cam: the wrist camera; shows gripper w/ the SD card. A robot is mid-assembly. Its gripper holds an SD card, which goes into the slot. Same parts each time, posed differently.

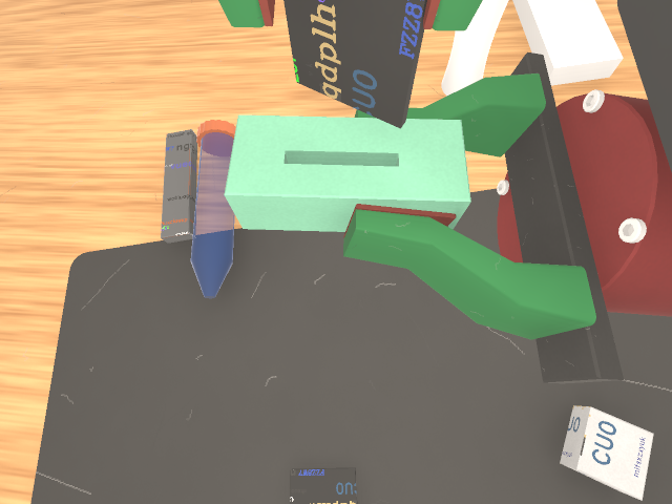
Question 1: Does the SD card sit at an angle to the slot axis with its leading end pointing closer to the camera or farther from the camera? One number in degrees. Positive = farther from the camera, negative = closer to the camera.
-1
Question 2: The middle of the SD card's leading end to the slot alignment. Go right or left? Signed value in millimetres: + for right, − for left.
-1.4
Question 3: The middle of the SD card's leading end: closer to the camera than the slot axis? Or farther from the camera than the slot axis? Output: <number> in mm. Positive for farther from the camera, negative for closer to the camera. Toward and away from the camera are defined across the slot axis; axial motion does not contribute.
5.1
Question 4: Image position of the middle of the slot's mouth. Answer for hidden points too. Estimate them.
(341,158)
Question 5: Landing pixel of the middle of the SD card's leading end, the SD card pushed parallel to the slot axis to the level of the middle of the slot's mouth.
(348,139)
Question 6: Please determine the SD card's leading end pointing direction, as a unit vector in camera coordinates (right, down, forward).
[0.03, 0.39, 0.92]
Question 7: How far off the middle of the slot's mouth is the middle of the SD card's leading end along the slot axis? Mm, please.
11.4 mm

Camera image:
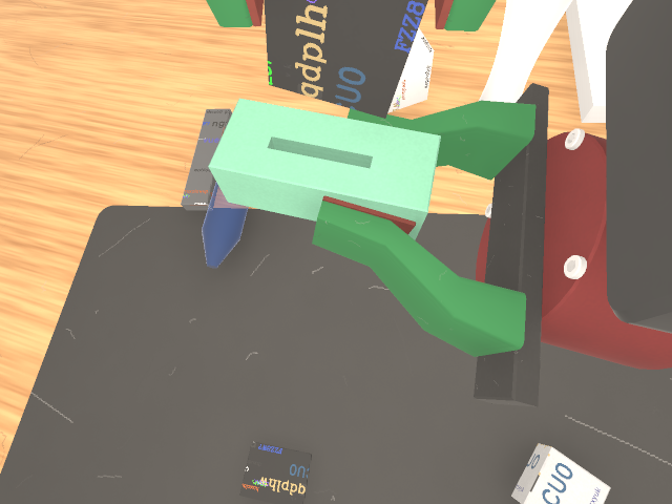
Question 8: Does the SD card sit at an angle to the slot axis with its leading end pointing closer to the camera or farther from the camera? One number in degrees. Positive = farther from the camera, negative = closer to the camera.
2
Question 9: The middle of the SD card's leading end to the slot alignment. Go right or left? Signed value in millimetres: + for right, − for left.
-2.6
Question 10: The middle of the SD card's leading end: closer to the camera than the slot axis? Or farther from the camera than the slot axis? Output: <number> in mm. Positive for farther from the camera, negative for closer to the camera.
0.1
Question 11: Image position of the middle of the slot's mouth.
(319,152)
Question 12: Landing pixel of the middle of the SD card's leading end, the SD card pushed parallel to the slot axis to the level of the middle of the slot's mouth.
(330,151)
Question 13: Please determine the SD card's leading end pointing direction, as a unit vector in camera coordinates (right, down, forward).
[-0.13, 0.36, 0.92]
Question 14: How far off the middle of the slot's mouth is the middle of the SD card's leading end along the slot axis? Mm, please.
16.5 mm

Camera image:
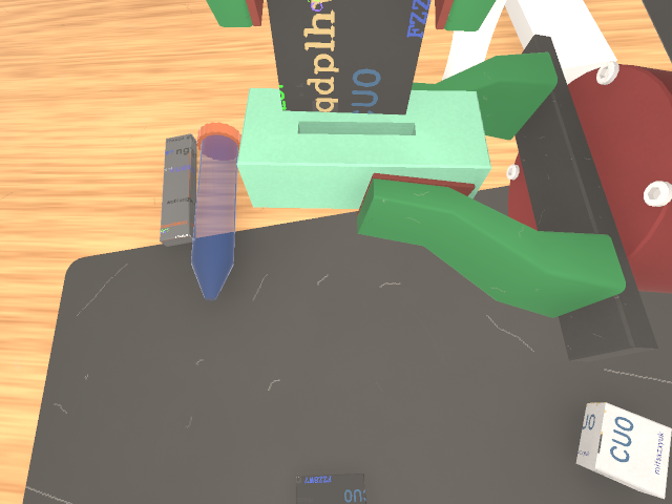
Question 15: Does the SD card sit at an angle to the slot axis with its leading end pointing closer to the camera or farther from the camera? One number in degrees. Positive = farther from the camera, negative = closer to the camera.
-4
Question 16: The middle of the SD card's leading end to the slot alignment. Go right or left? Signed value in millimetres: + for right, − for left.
2.8
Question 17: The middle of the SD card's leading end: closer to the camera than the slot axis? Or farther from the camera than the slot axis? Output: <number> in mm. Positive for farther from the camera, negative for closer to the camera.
-2.4
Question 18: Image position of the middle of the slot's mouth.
(356,128)
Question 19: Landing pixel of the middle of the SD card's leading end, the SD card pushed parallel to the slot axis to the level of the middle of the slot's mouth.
(343,136)
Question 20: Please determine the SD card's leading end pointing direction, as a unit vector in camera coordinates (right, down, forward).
[-0.01, 0.48, 0.88]
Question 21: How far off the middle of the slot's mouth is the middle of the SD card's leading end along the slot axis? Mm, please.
7.4 mm

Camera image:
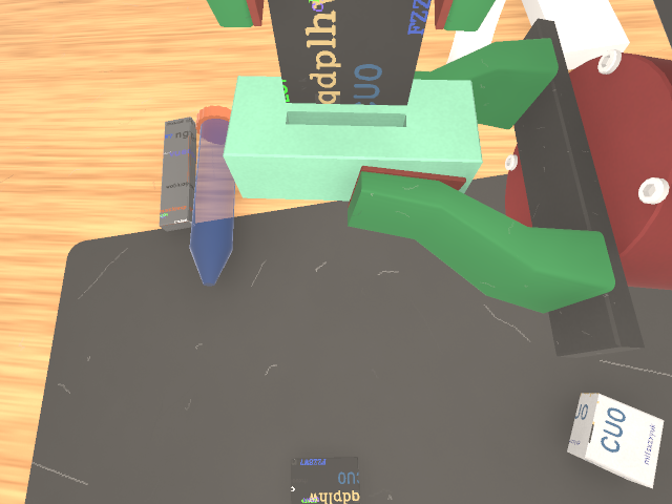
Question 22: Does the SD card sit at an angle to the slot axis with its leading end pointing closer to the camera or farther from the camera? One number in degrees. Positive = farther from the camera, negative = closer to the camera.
0
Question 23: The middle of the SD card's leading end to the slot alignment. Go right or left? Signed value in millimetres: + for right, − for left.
0.0
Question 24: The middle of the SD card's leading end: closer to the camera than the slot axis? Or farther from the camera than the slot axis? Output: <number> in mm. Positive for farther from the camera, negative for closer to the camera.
0.0
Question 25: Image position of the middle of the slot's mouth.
(346,118)
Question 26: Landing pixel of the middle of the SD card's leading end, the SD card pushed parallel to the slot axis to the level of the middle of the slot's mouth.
(346,118)
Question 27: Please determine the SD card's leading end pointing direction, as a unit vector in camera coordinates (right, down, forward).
[0.01, 0.38, 0.93]
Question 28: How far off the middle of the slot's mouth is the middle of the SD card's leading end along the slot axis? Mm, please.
5.0 mm
